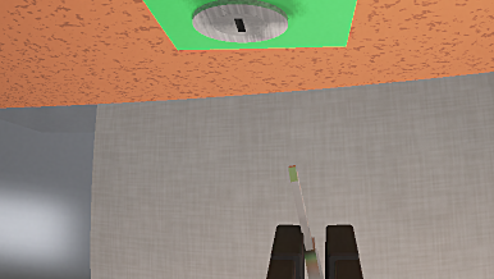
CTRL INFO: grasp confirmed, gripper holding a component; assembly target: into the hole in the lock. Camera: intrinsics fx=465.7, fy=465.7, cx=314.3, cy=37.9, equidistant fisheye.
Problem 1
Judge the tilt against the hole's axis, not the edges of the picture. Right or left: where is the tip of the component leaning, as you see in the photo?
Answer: left

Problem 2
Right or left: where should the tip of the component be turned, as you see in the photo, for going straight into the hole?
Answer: right

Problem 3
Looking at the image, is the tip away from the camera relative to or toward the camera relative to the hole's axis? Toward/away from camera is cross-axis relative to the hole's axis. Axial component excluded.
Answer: Away

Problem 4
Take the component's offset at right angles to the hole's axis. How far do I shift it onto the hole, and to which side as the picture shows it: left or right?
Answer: 13 mm to the left

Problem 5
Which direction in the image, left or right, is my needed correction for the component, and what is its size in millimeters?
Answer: Left, 13 mm

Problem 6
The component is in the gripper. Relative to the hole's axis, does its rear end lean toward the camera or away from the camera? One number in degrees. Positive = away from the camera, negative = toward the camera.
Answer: 16

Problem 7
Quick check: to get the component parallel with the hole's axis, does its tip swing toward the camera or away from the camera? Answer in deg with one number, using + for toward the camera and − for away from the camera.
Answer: -16

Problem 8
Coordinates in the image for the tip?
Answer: [291, 166]

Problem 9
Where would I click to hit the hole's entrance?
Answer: [240, 25]

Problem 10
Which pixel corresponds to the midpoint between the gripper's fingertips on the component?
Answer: [314, 257]

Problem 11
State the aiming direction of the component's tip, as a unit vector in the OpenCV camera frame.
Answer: [-0.20, -0.98, 0.08]

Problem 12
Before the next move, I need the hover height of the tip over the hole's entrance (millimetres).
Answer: 36 mm

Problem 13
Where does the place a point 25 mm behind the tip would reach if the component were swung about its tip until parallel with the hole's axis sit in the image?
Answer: [294, 267]

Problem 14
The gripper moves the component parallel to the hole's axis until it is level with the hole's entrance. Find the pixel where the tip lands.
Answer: [289, 31]
